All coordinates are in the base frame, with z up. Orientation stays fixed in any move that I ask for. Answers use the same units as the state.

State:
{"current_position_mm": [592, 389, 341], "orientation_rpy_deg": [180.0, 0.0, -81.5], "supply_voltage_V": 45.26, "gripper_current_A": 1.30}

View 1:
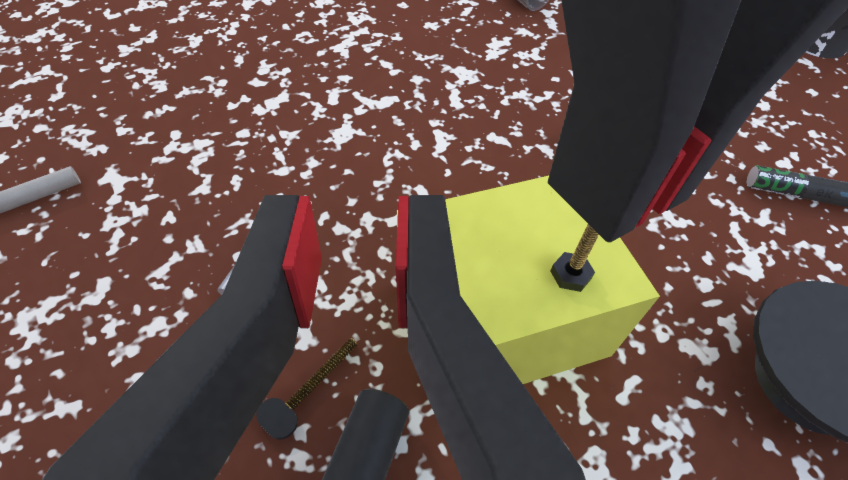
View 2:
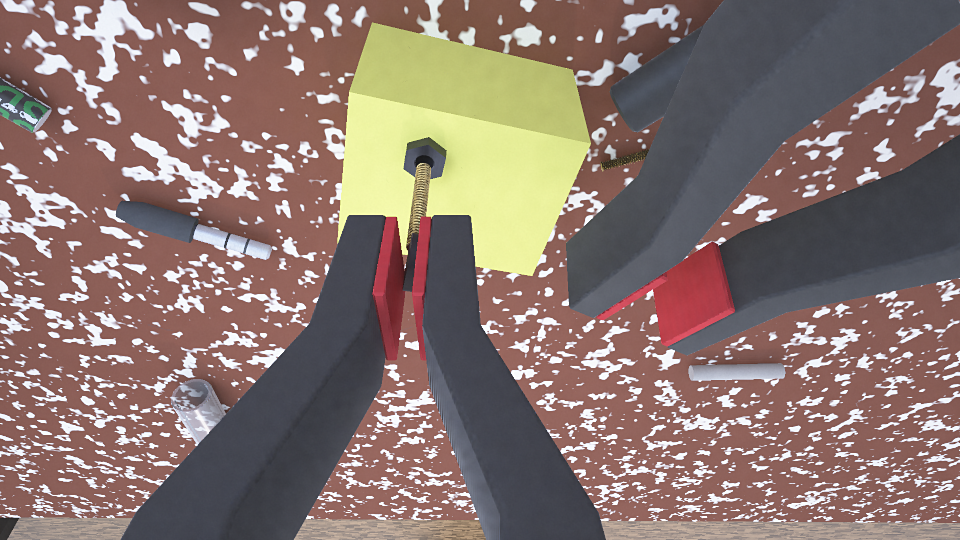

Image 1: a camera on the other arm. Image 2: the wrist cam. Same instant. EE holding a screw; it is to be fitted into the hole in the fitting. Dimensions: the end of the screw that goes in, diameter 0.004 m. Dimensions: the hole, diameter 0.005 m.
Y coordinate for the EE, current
389 mm
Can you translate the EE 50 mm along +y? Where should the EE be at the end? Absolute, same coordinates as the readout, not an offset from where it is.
[592, 439, 341]
